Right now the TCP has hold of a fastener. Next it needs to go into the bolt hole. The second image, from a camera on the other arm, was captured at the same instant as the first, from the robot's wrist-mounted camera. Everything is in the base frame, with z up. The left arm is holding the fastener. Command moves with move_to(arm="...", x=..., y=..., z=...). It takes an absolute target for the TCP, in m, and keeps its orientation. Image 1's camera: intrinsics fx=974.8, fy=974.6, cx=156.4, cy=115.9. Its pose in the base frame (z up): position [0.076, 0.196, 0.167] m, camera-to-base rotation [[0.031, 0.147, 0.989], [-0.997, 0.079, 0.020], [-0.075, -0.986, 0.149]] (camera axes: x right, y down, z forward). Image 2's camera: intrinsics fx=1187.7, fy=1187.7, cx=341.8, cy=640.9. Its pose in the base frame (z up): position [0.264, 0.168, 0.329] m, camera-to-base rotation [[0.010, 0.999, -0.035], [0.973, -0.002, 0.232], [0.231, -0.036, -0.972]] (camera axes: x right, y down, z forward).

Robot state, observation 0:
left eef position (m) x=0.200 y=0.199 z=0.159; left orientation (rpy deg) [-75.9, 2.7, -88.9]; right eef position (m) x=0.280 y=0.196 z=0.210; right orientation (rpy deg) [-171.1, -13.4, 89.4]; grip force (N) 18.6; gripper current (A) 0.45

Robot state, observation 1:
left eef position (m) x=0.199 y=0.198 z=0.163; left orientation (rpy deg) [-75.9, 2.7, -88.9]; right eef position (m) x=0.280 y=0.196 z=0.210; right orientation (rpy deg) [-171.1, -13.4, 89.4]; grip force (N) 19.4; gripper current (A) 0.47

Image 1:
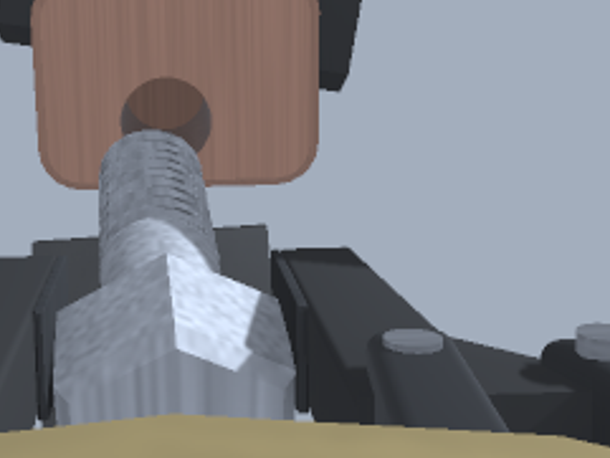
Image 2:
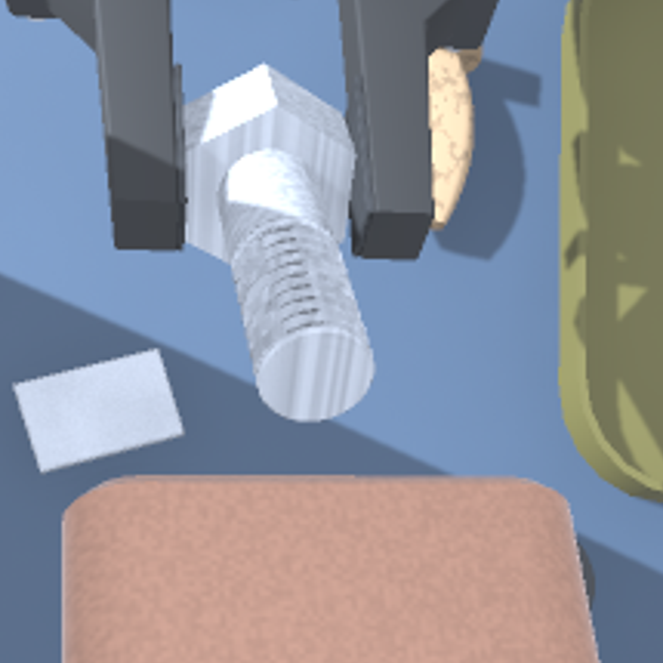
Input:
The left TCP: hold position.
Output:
move_to(arm="left", x=0.199, y=0.198, z=0.163)
